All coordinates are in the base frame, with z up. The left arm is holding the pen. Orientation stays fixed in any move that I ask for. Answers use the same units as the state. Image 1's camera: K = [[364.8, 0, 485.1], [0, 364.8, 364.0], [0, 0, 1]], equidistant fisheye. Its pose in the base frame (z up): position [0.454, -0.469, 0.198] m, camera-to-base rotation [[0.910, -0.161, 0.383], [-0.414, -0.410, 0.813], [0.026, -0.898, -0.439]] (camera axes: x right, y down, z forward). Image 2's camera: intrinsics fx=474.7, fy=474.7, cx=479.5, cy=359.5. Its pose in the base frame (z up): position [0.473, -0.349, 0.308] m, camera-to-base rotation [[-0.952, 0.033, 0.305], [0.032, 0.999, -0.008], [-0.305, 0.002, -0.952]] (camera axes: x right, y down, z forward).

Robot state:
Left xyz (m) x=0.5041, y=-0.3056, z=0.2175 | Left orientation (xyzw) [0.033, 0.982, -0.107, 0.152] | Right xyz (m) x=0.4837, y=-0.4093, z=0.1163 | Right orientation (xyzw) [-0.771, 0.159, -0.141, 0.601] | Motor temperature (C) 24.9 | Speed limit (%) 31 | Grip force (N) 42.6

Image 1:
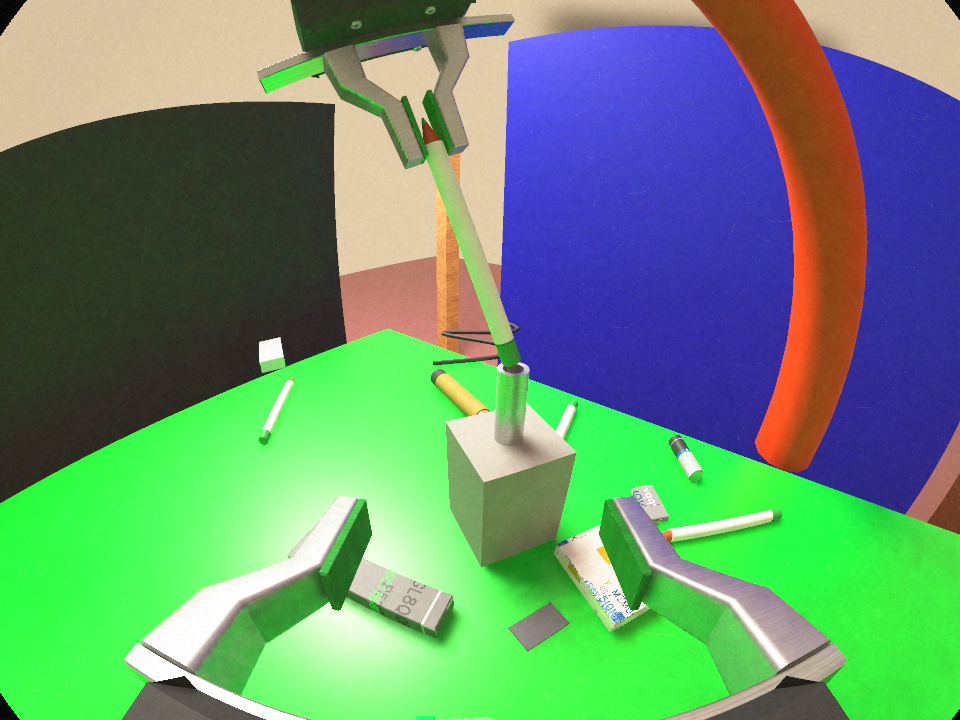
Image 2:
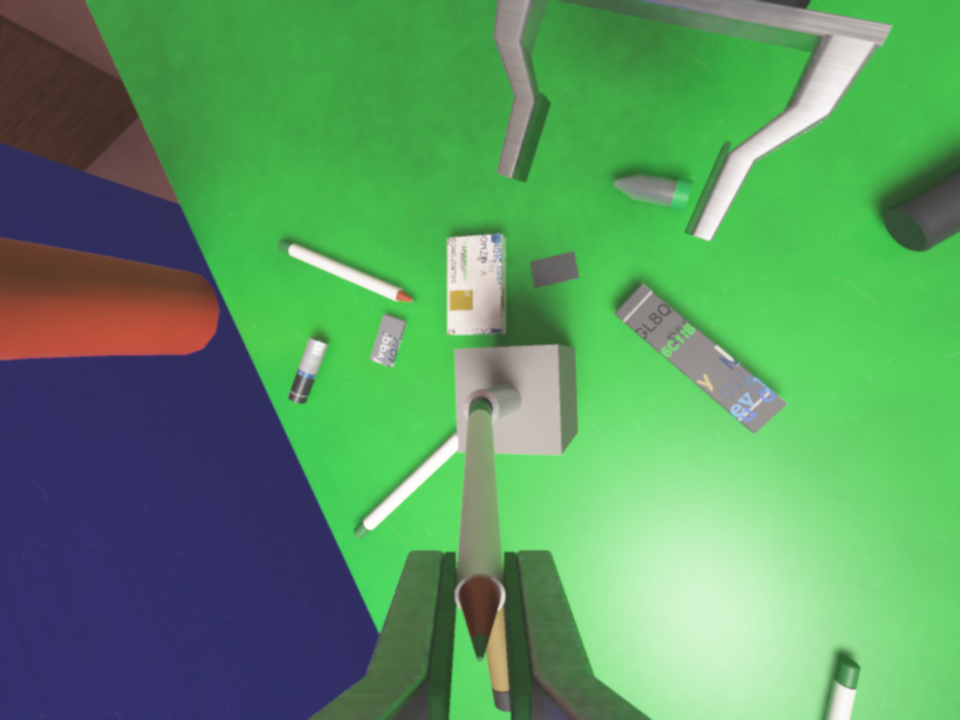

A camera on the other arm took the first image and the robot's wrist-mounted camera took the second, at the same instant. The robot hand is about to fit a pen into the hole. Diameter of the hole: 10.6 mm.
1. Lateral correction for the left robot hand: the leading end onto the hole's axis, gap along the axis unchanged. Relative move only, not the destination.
x=0.0004, y=-0.0007, z=0.0000
